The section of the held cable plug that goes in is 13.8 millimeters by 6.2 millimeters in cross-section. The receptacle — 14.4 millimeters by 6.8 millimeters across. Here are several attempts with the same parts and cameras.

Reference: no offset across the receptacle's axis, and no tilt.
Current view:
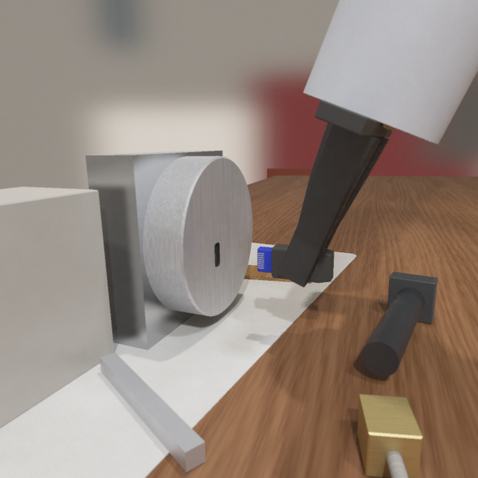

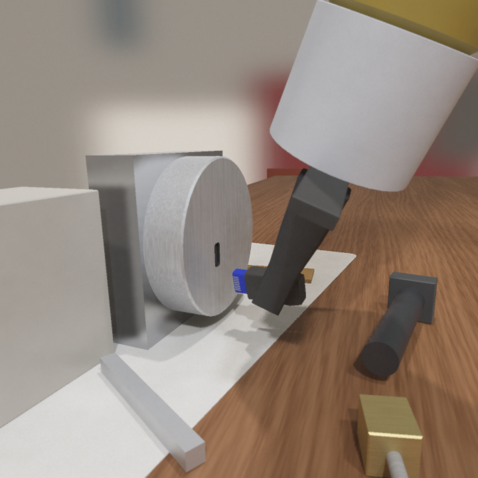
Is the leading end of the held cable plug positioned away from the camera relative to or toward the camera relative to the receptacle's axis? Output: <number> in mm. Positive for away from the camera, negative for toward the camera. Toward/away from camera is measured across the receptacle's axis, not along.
4
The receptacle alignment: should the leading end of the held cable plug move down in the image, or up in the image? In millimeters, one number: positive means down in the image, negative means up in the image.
-14
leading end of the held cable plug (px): (236, 280)
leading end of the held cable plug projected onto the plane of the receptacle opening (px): (217, 278)
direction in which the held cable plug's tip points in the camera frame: [-0.87, -0.07, 0.49]
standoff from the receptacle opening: 12 mm
